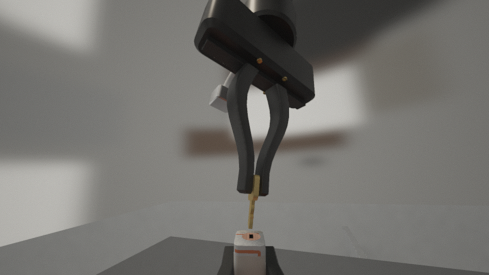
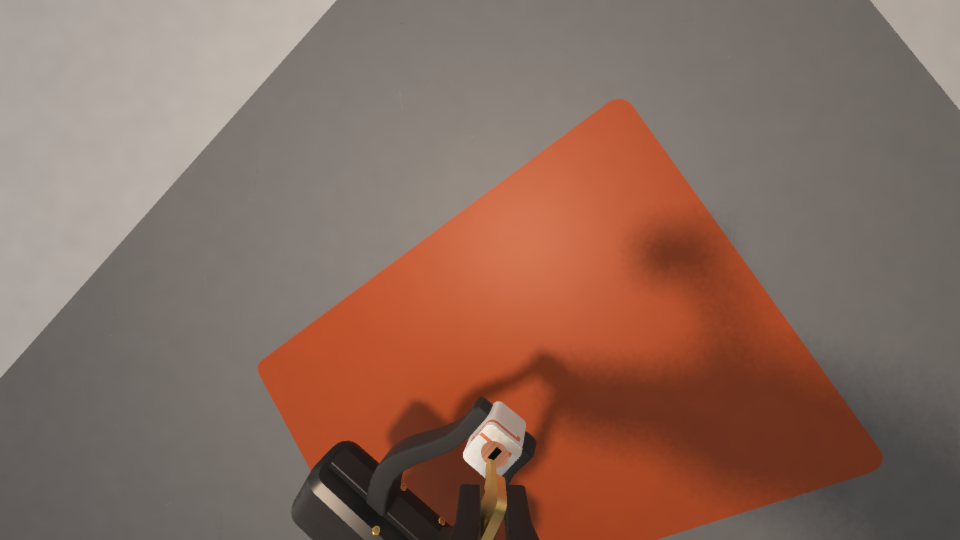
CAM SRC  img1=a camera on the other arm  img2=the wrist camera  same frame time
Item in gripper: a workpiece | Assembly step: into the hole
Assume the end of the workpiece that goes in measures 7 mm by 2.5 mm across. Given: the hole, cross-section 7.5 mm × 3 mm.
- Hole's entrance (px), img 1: (251, 236)
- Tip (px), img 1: (250, 228)
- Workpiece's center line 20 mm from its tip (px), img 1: (252, 198)
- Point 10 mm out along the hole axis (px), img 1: (251, 221)
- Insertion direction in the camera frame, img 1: [0.00, 0.98, -0.18]
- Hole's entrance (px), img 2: (494, 454)
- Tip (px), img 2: (489, 463)
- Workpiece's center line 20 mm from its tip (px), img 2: (490, 494)
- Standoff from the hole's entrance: 5 mm
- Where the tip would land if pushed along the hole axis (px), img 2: (492, 455)
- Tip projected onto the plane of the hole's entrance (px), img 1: (250, 237)
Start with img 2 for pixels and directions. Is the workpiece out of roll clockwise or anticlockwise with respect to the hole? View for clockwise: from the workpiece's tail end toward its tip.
Anticlockwise
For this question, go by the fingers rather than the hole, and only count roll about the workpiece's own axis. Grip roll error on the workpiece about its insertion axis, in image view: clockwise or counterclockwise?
clockwise
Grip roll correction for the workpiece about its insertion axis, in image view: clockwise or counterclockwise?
counterclockwise
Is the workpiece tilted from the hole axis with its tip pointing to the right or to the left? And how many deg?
10° left
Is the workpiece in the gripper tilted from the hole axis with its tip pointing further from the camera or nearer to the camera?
Further
